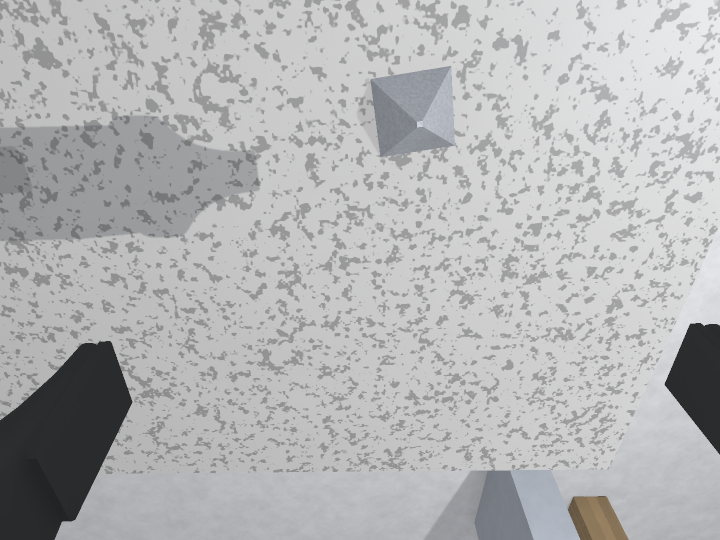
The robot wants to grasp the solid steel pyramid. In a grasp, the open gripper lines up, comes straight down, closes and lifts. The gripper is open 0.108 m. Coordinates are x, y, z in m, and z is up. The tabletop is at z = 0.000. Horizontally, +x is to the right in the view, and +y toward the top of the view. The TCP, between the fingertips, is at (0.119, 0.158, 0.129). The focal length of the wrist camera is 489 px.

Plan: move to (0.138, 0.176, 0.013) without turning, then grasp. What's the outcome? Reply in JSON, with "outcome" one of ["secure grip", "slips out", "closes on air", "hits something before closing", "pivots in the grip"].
{"outcome": "slips out"}

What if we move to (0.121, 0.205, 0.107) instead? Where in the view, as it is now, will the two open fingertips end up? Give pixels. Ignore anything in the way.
(115, 92) and (698, 80)

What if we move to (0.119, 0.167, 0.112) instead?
(144, 283) and (641, 269)

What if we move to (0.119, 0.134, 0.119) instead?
(165, 418) and (616, 402)

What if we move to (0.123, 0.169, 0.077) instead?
(200, 207) and (591, 197)

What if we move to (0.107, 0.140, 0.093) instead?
(146, 330) and (535, 318)
